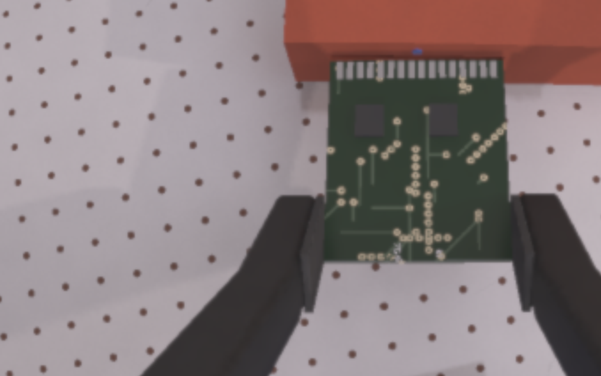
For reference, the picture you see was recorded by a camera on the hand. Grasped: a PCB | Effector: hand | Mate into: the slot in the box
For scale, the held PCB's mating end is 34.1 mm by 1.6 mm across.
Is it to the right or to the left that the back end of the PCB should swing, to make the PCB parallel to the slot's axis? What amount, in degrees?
0°
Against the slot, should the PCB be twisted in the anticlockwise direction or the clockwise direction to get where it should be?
clockwise
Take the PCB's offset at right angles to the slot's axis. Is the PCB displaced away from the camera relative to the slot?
No
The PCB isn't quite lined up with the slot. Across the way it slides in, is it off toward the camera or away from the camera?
toward
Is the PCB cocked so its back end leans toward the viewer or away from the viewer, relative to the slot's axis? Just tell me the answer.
toward
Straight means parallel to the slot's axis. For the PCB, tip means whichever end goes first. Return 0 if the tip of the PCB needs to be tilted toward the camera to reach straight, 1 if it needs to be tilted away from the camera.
0
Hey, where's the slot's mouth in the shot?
x=416, y=58
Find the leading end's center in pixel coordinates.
x=416, y=61
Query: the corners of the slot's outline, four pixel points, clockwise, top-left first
x=330, y=55, x=502, y=57, x=500, y=62, x=330, y=60
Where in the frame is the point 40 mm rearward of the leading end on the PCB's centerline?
x=417, y=260
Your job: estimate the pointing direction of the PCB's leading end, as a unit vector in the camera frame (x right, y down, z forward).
[0.00, -0.94, 0.34]
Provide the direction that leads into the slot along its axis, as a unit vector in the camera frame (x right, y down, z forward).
[0.00, -0.98, 0.22]
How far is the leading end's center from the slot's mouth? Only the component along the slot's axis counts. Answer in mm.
3 mm
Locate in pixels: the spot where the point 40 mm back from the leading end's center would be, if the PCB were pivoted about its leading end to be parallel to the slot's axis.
x=416, y=265
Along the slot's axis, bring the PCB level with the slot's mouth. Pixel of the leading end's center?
x=416, y=48
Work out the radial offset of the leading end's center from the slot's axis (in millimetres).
6 mm
